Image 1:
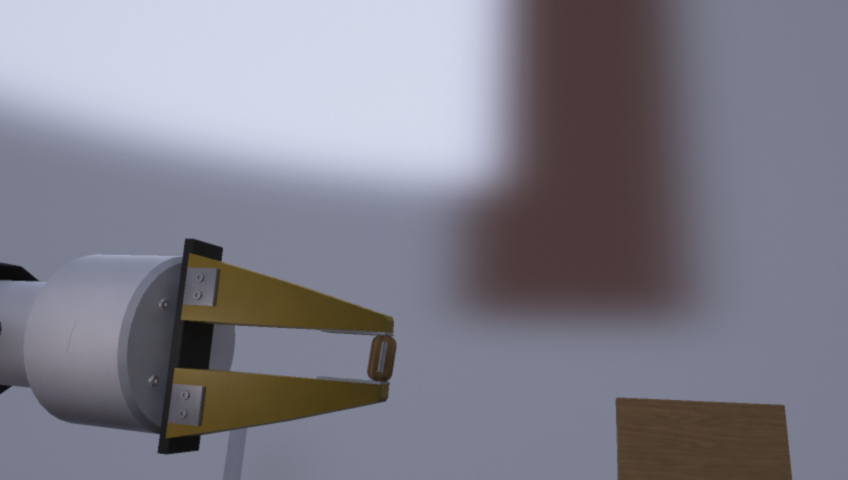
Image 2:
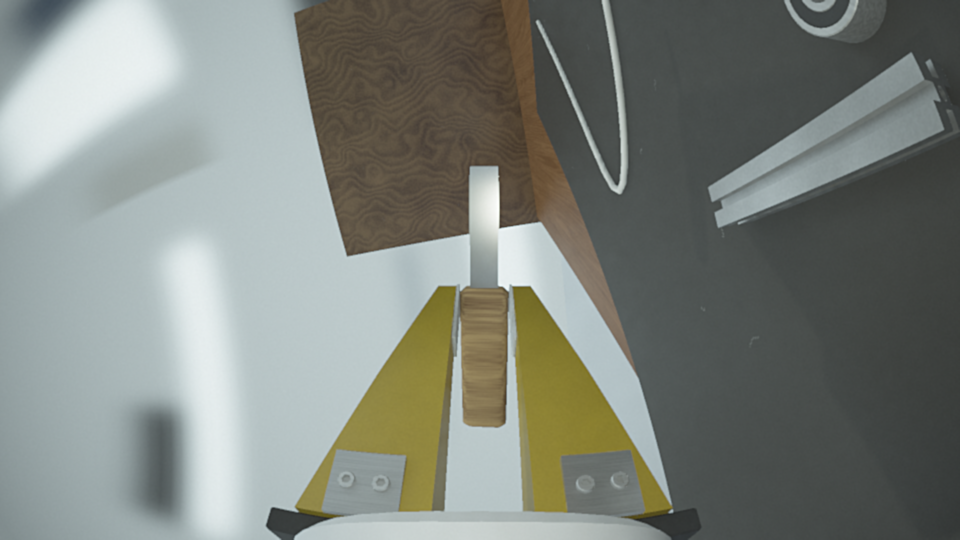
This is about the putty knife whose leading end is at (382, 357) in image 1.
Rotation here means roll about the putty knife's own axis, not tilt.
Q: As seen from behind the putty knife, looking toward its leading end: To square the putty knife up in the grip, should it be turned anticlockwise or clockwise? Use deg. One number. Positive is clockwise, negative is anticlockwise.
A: 4.5

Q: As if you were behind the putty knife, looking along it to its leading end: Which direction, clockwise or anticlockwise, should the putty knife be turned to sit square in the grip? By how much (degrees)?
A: clockwise, 4.5°

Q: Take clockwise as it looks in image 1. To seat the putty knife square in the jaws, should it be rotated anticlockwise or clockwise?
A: anticlockwise
